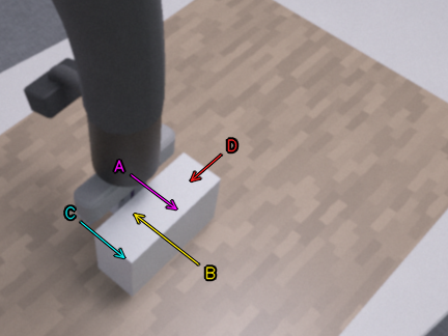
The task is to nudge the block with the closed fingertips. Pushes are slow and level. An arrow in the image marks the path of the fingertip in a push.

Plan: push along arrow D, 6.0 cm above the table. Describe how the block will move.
It slides along with almost no turn.
